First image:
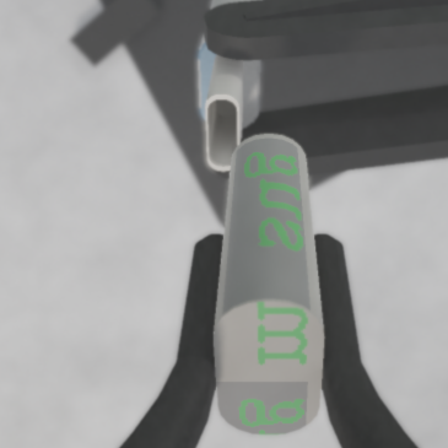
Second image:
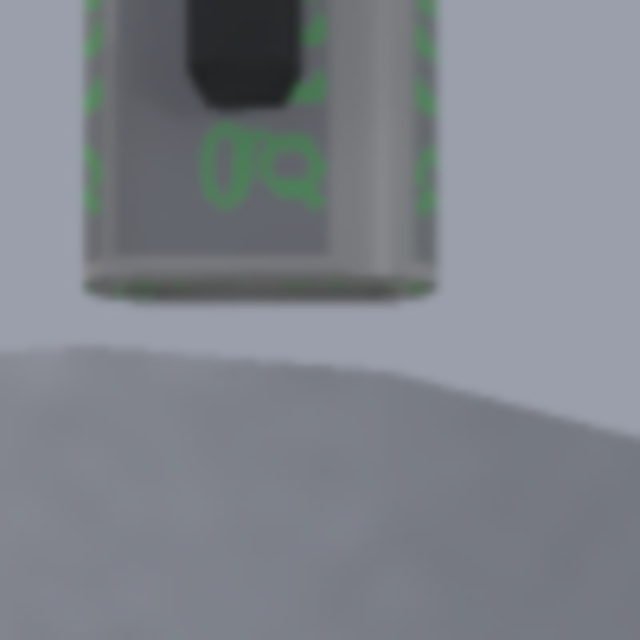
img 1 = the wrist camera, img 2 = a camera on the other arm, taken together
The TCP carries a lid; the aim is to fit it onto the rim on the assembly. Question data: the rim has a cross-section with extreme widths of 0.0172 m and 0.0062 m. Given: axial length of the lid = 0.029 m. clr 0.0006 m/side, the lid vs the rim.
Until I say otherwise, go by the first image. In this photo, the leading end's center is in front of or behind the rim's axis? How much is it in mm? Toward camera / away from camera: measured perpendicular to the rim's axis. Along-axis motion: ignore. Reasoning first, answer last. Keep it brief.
The first image: leading end at (268, 191), rim at (222, 133)
The second image: leading end at (260, 292), rim at (287, 503)
Let g be the gap along the axis, d the offset away from the first image's camera, and s the offset to the right in the first image
s ≈ 8.7 mm
In the first image it looks 8.2 mm out along the axis: 0.59 g + 0.8 d - 0.06 s = 8.2
In the second image it looks 13.7 mm out along the axis: 1.0 g - 0.01 d + 0.06 s = 13.7
Solving: g = 13.2 mm, d = 1.2 mm
Answer: 1.2 mm behind

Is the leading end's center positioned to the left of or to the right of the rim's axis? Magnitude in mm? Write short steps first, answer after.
Leading end at (268, 191), rim at (222, 133)
Gap along the axis ≈ 13.2 mm
Pushed straight on, it lands at (268, 141)
Its miss has a component of 46.5 px to the right
Scale that way ≈ 5.36 px/mm
Offset = 46.5 / 5.36 = 8.7 mm
Answer: 8.7 mm right

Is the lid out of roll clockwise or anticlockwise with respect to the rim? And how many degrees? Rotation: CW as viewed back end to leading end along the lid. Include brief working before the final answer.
Across its leading end, its midline runs from (231, 191) to (305, 191)
Matched to the rim, that would run from (231, 190) to (305, 191)
So it's rolled about 1° anticlockwise
Answer: 1° anticlockwise

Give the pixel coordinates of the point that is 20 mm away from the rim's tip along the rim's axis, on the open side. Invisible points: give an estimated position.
(211, 214)

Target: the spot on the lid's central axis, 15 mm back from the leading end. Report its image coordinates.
(268, 267)

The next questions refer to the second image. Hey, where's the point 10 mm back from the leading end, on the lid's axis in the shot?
(260, 140)

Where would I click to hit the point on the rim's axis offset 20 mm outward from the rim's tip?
(288, 212)

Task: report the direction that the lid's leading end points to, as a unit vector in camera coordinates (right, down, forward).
[0.00, 1.00, -0.06]

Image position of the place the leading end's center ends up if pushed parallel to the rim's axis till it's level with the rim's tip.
(259, 494)
